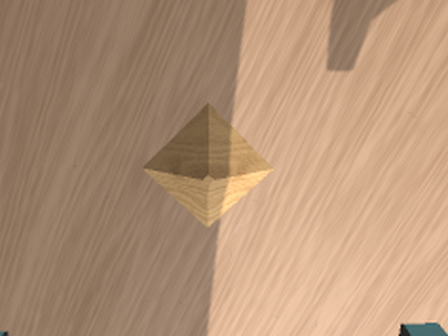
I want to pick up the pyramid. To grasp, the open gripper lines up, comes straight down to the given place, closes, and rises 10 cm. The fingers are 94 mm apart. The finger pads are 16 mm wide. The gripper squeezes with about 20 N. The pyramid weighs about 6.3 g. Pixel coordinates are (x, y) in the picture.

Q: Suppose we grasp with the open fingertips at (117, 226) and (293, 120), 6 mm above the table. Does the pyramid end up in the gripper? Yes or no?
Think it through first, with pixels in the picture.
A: Way in: clear.
The fingers overlap it by 10 mm from their tips.
They meet a corner or a slope.
That's too steep for friction to hold.
Answer: No
